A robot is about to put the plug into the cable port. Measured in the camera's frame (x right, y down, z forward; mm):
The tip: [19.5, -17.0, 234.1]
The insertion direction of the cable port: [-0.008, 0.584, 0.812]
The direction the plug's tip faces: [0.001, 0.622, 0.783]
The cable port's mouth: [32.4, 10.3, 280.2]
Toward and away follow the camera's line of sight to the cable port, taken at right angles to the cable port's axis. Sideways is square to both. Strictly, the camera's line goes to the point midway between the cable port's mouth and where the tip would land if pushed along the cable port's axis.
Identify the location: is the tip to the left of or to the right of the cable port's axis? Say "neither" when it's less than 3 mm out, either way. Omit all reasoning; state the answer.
left
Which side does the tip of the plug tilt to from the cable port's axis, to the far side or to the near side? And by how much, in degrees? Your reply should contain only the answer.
near side, 3 degrees
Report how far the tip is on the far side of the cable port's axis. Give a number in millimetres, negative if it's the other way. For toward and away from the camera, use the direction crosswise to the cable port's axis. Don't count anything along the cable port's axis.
-7.0
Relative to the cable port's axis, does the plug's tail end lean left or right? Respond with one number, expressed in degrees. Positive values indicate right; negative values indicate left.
-1
